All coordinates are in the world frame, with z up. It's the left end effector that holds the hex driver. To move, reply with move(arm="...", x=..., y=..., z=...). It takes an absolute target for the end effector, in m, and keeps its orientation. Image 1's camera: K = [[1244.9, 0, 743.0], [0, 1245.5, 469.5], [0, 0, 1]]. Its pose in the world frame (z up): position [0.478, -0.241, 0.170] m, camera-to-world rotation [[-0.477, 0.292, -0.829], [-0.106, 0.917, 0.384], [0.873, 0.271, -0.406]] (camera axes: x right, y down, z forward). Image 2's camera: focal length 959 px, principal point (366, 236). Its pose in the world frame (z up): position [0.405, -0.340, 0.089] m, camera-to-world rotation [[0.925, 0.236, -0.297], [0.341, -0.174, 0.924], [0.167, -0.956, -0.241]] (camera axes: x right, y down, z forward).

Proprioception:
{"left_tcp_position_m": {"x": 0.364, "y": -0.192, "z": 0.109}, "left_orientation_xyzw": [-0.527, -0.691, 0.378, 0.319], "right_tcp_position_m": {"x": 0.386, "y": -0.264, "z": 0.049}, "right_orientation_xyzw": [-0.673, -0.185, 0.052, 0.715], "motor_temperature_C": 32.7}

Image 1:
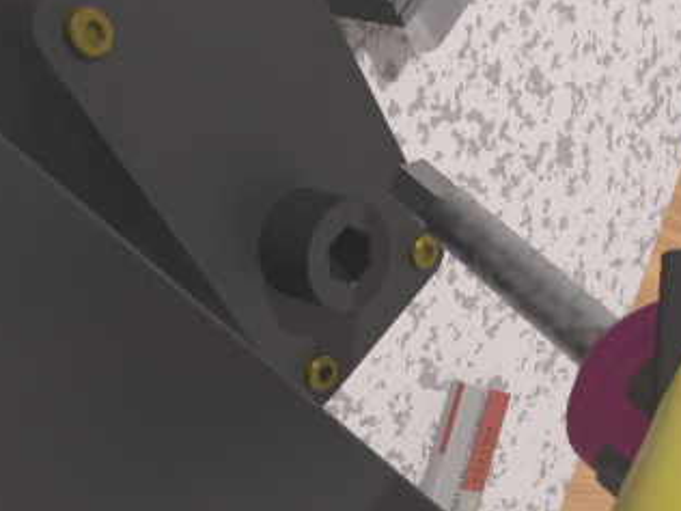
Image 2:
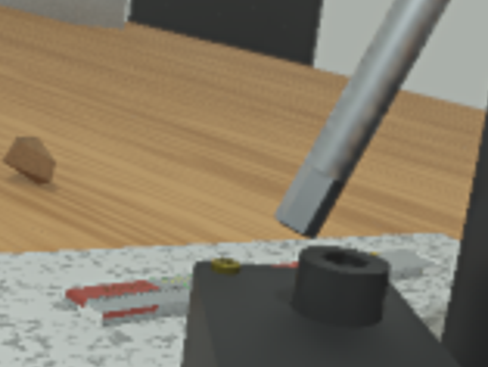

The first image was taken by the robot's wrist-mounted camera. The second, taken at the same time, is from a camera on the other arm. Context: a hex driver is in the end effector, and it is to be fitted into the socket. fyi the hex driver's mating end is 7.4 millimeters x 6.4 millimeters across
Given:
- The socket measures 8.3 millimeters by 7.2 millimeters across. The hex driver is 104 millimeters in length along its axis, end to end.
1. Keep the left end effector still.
move(arm="left", x=0.364, y=-0.192, z=0.109)
